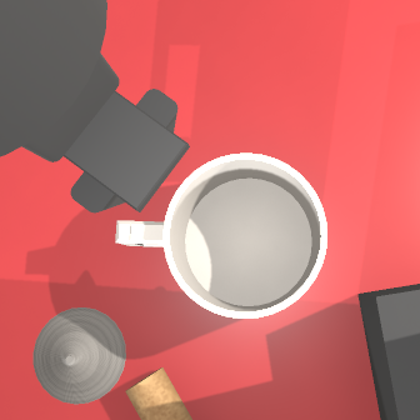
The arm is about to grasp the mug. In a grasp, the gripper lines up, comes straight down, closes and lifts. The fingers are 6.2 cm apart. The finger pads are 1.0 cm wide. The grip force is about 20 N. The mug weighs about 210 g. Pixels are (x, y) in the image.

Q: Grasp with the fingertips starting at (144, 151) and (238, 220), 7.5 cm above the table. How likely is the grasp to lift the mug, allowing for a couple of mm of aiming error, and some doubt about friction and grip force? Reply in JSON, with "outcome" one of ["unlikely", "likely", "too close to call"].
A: {"outcome": "too close to call"}
